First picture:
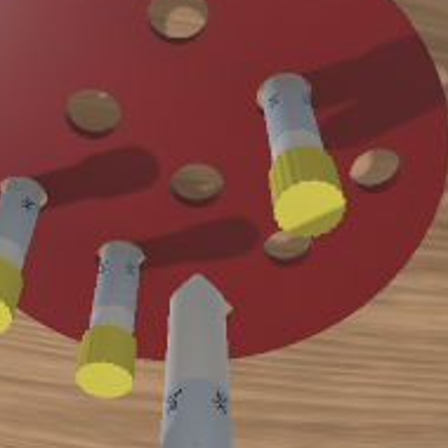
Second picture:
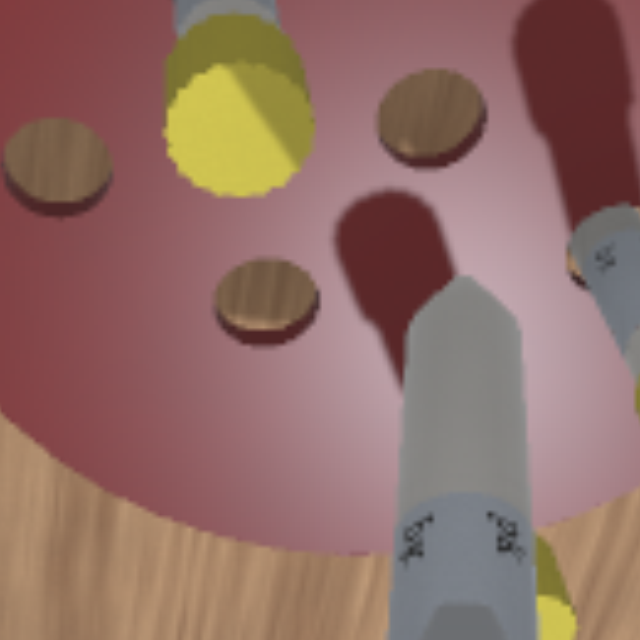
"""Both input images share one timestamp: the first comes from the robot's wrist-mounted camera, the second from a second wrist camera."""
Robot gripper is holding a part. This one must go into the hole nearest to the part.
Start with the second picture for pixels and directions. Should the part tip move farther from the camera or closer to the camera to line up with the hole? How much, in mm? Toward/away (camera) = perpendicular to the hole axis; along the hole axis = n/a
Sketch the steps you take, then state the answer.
The second picture: tip at (464, 285), hole at (431, 120)
The first picture: tip at (197, 279), hole at (196, 186)
Let g be the gap along the axis, d the offset away from the second picture's camera, and s the offset to the right in the second picture
s ≈ -3.9 mm
In the second picture it looks 20.4 mm out along the axis: 0.46 g + 0.89 d + 0.02 s = 20.4
In the first picture it looks 0.2 mm across the axis (right is positive): -0.94 d + 0.33 s = 0.2
Solving: g = 47.6 mm, d = -1.6 mm
So: 1.6 mm farther

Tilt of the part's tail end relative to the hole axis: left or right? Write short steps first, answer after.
Tip at (464, 285)
50 mm back along its center line: (463, 564)
If it were straight, that would be at (563, 560)
The difference has a component of 93.9 px left
At about 10.69 px/mm, that's 93.9 / 10.69 = 8.8 mm
Its tail end leans asin(8.8 / 50) = 10° that way, so its tip points right
So: Left

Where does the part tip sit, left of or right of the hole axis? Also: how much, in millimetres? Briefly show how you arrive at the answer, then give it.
Tip at (464, 285), hole at (431, 120)
Gap along the axis ≈ 47.2 mm
Pushed straight in, it lands at (404, 120)
Its miss has a component of 25.7 px left
Scale that way ≈ 6.63 px/mm
Offset = 25.7 / 6.63 = 3.9 mm
So: 3.9 mm left

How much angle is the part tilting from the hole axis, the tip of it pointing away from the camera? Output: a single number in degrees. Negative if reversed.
4
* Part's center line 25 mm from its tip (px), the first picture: (197, 338)
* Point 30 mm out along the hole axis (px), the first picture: (196, 248)
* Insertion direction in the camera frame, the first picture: [0.06, -0.50, 0.87]
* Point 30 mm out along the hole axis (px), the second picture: (470, 217)
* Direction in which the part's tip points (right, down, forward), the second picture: [0.06, -0.32, 0.94]
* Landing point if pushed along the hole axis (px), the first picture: (197, 175)

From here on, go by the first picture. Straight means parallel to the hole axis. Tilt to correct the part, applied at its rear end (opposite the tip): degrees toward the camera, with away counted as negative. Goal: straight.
-11°
